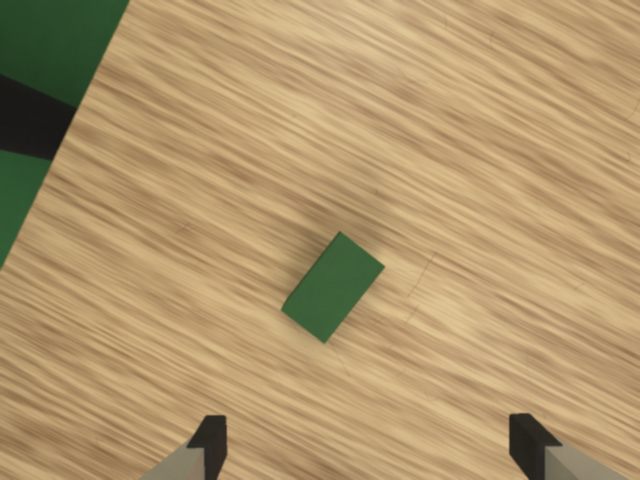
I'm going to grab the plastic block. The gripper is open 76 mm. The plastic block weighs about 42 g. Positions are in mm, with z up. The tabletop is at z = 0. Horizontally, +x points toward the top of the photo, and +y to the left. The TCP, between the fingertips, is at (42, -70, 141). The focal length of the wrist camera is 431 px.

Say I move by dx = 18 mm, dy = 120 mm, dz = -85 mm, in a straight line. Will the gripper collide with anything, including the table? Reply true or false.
false

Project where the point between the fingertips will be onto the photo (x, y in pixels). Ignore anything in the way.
(95, 304)

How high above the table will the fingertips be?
56 mm

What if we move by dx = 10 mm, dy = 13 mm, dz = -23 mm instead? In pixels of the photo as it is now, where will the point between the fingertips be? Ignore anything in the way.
(321, 368)

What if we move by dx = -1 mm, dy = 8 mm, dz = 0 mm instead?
(339, 439)

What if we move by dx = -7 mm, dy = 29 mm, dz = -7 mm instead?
(265, 446)

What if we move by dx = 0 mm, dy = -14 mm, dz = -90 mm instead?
(379, 341)

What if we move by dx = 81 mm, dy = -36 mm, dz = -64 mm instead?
(442, 163)

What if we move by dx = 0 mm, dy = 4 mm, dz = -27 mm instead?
(347, 394)

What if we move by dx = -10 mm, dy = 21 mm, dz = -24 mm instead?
(296, 427)

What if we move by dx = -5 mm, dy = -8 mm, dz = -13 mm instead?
(388, 431)
